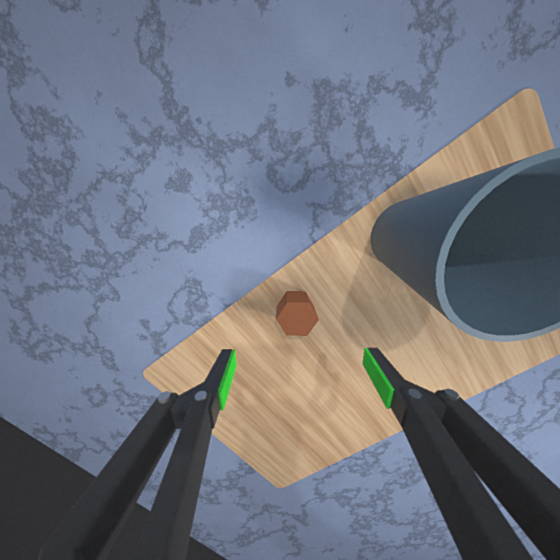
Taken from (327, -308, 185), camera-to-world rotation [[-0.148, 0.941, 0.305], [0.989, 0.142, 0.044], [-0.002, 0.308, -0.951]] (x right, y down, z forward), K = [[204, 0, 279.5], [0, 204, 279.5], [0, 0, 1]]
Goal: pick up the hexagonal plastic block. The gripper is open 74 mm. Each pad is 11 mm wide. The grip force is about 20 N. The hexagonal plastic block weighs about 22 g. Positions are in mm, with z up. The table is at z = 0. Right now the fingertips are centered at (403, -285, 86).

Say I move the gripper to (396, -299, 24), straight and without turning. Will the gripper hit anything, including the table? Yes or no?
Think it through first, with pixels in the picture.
Path of the gripper's tip: (299, 356) to (278, 299)
Height above the table: 86 mm to 24 mm
Nothing is in the way.
Answer: No

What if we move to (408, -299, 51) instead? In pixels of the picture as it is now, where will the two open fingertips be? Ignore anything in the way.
(227, 329) and (325, 328)

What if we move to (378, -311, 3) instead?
(229, 271) and (309, 270)
